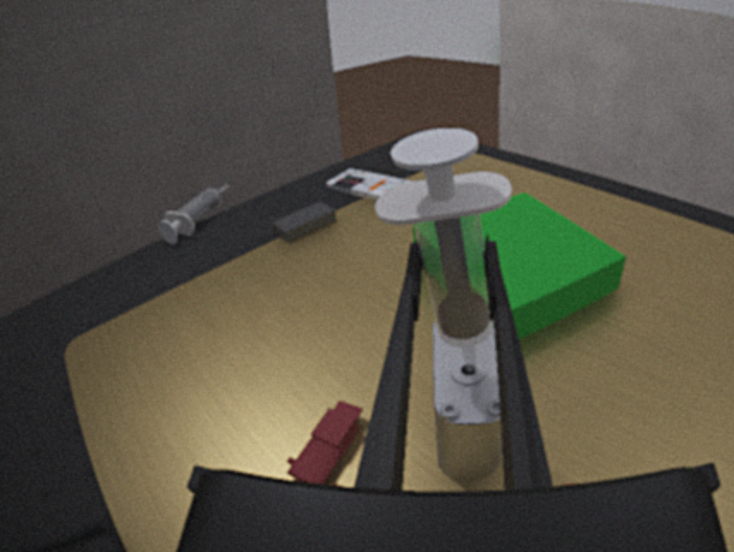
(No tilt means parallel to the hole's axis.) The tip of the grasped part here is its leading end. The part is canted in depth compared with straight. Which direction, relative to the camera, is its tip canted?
Away from the camera
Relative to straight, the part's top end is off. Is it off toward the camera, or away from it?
toward
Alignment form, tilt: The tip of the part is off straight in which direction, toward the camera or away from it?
The tip is off straight by 3° away from the camera.
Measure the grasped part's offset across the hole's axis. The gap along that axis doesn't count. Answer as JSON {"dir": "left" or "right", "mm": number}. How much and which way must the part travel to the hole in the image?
{"dir": "left", "mm": 1}
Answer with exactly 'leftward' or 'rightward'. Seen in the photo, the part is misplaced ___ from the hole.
rightward
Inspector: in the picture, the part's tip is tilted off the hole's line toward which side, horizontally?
Right
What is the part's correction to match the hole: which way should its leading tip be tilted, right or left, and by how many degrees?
Left, 7 degrees
